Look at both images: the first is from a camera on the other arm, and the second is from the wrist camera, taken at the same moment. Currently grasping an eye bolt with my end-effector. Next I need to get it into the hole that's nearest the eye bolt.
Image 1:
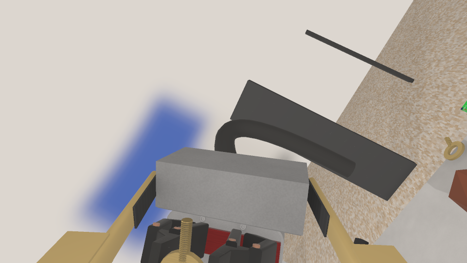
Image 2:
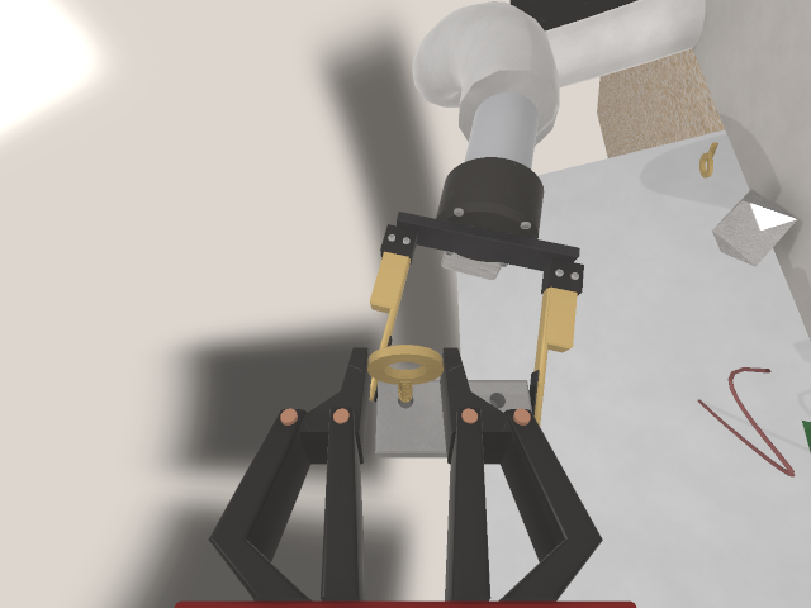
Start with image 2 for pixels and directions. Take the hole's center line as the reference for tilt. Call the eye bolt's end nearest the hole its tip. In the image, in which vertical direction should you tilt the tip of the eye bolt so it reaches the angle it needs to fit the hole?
Up
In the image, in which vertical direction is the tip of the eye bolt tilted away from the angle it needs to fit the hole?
Down
